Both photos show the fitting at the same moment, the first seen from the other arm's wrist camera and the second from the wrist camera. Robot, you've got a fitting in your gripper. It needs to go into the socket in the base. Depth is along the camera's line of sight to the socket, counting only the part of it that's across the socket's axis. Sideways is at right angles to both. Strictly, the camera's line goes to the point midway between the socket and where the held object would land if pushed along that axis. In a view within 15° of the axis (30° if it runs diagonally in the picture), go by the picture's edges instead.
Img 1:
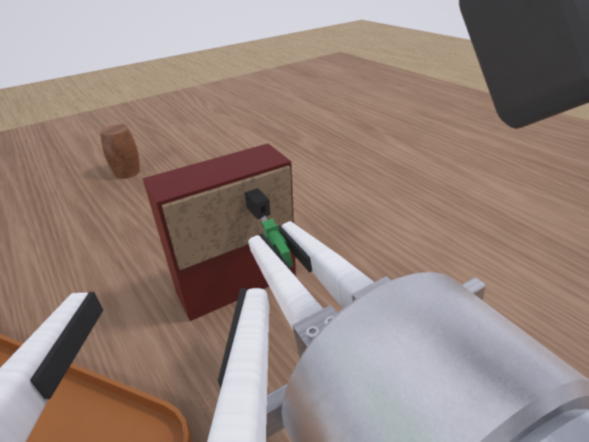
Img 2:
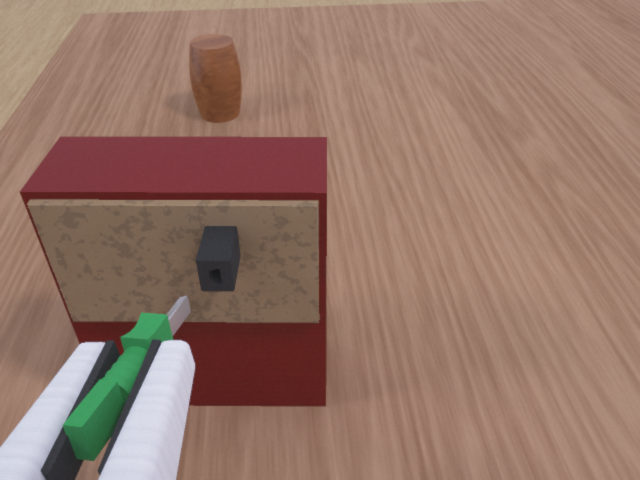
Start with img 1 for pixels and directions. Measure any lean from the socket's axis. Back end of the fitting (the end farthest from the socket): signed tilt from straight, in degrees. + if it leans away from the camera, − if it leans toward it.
-15°
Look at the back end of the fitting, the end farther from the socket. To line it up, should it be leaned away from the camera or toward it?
Away
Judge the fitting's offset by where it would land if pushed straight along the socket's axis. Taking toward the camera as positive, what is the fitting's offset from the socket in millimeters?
4.8 mm
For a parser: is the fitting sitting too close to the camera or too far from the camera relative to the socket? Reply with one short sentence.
It is too close to the camera.
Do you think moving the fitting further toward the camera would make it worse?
Yes
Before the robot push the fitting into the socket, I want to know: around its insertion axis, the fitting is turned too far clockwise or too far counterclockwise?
Too far counterclockwise
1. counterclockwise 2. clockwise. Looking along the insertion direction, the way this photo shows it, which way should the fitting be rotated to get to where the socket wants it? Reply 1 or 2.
2
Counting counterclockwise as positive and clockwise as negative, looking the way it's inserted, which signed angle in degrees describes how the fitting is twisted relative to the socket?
6°
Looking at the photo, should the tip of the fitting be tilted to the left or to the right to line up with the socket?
To the left.
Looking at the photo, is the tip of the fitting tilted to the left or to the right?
To the right.
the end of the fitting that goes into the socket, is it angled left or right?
right
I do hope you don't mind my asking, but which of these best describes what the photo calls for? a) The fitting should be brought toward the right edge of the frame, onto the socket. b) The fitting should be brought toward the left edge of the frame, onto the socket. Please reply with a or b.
a
